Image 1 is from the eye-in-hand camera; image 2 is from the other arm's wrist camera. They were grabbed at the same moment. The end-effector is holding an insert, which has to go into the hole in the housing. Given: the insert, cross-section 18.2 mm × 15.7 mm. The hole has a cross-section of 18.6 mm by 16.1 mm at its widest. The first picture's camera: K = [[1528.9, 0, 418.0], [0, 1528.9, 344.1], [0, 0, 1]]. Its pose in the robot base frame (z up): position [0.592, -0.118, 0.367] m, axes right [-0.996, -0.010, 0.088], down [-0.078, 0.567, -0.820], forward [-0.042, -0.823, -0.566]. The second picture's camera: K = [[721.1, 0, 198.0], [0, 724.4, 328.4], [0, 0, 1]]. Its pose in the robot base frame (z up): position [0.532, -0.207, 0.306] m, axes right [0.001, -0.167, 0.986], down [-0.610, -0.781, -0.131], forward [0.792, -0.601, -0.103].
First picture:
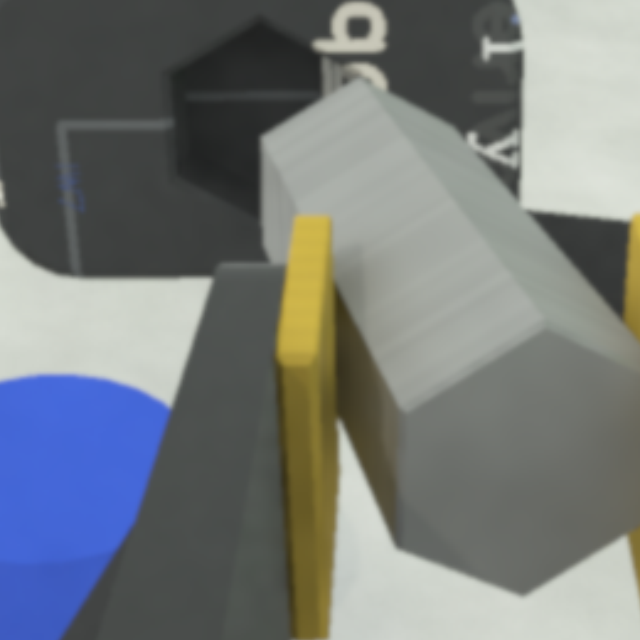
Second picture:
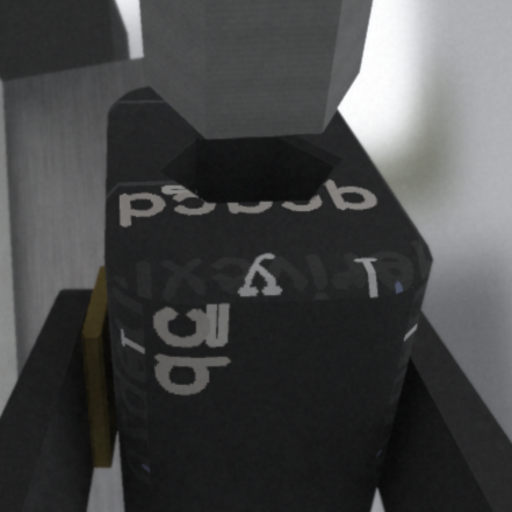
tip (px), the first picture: (357, 183)
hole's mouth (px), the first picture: (264, 128)
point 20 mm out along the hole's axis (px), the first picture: (241, 203)
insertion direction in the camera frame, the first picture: [-0.01, -0.41, 0.91]
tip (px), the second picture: (253, 80)
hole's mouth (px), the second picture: (248, 162)
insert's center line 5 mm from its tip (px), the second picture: (256, 24)
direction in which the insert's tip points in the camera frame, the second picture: [0.01, 0.61, 0.79]
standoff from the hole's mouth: 11.3 mm
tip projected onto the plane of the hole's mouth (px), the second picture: (246, 201)
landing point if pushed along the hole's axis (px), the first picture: (360, 143)
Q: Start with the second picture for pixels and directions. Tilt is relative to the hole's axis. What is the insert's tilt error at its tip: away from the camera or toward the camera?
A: The tip is off by 15° away from the camera.
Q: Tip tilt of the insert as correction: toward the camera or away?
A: As correction, the tip should be tilted 15° toward the camera.
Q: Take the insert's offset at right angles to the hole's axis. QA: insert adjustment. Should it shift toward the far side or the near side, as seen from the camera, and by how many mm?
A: Far side, 8.6 mm
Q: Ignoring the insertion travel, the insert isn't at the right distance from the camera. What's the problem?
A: It's too close to the camera.
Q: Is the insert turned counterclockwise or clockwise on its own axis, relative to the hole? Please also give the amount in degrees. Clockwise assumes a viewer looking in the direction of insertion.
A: 2° clockwise
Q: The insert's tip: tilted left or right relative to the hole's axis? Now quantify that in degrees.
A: 0°
